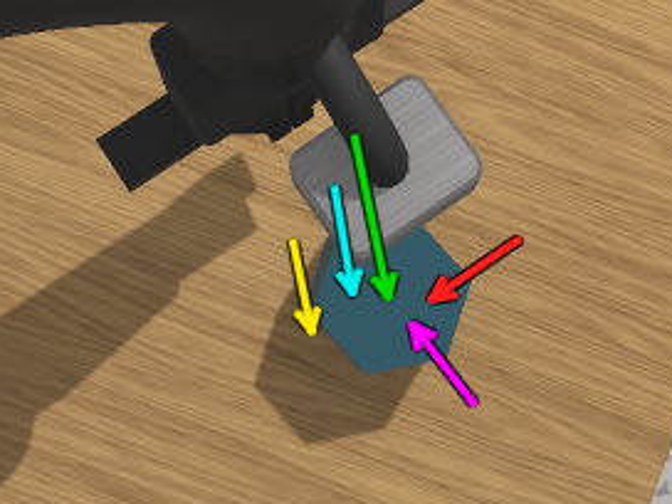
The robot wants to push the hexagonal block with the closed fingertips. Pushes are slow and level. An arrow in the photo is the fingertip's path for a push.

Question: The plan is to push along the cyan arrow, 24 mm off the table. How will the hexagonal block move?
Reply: It slides, and turns counterclockwise by about 30° (seen from above).
